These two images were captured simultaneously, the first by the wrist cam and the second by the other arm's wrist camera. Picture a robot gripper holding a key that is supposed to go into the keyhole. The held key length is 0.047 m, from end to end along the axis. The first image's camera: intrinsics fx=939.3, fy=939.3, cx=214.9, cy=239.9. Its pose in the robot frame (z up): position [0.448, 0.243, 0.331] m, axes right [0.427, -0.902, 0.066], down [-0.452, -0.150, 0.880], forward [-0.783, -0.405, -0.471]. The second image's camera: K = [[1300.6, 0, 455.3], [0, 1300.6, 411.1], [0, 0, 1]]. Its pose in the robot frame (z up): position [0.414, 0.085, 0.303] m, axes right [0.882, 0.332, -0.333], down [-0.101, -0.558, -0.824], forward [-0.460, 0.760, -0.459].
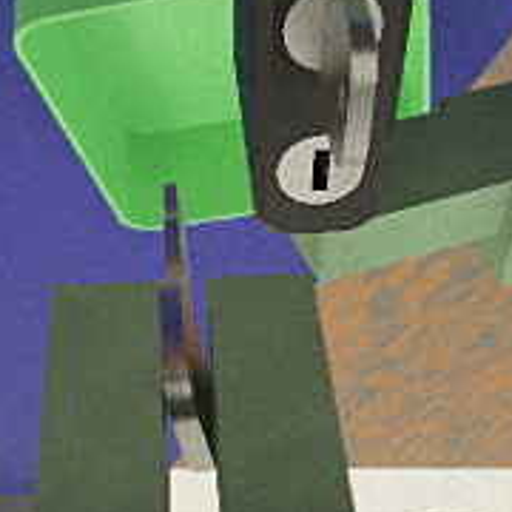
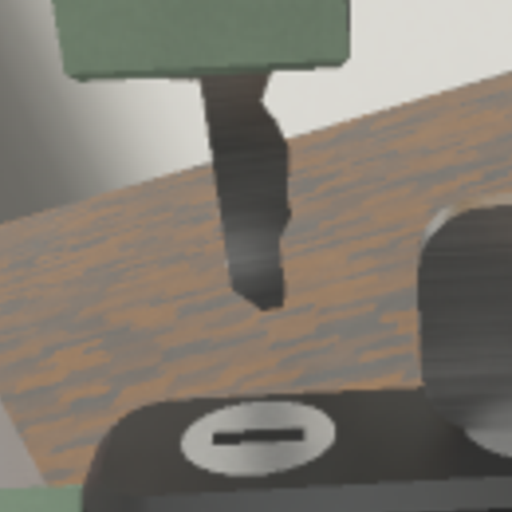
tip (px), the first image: (170, 189)
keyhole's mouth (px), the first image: (320, 170)
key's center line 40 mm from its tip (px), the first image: (190, 401)
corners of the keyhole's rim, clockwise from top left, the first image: (314, 149), (330, 149), (327, 190), (311, 191)
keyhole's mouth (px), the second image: (259, 436)
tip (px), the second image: (272, 305)
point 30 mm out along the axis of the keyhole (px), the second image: (224, 111)
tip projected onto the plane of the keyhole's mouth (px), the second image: (274, 330)
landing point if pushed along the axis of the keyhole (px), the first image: (170, 177)

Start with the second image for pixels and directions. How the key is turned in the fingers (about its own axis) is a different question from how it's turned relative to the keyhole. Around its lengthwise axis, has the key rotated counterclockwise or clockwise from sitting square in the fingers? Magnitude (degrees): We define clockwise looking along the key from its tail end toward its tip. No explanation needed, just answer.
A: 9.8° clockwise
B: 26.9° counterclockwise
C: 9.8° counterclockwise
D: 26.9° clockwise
C

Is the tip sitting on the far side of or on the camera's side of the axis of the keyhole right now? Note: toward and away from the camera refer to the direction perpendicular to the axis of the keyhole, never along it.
far side

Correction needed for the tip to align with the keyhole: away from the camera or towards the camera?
towards

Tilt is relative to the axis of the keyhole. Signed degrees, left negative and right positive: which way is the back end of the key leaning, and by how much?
-2.1°

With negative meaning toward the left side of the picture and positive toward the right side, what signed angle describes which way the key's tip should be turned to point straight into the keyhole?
-2.1°

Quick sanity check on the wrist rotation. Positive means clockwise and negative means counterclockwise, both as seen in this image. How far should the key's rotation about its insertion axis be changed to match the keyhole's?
9.8°

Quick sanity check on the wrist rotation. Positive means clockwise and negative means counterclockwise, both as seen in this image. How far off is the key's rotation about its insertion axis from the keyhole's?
-9.8°

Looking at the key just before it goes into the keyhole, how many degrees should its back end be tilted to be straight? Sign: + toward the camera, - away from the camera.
-1.7°

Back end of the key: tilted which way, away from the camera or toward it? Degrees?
Toward the camera, 1.7°
